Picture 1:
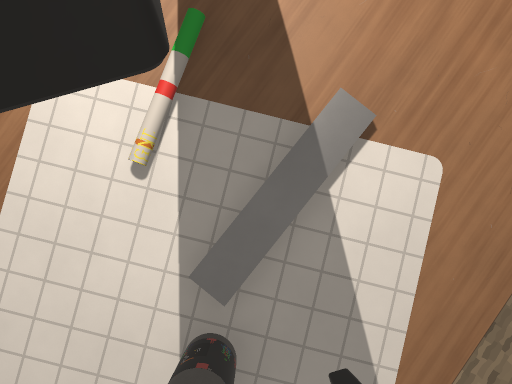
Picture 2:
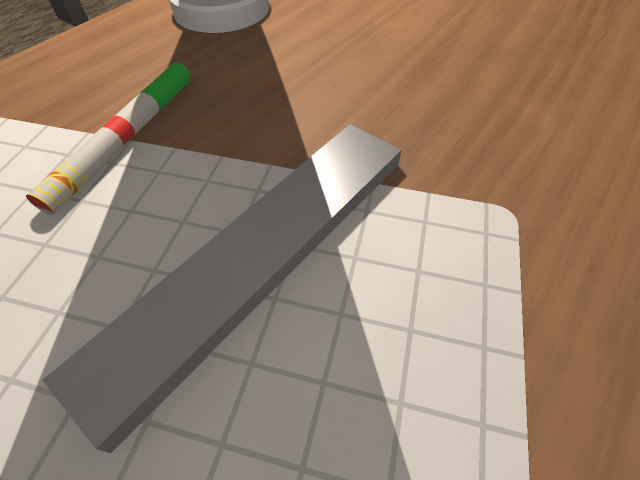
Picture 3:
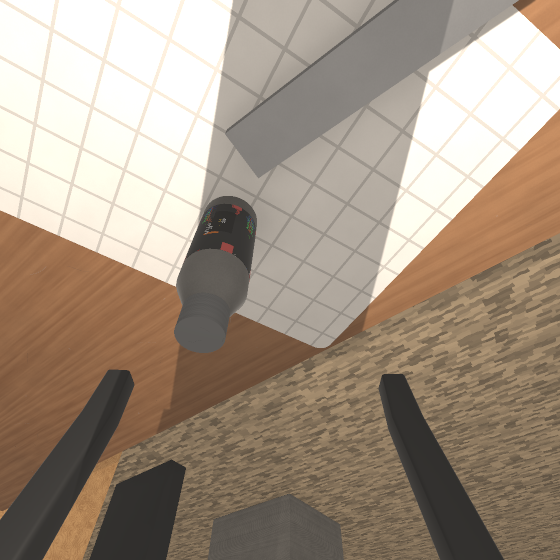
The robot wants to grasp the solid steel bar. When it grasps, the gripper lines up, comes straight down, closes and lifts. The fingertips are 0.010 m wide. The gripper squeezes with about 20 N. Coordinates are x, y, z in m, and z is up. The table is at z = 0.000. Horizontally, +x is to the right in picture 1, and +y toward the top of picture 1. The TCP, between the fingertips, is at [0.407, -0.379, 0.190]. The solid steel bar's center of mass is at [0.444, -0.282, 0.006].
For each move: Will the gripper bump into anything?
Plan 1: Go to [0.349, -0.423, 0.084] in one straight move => Yes
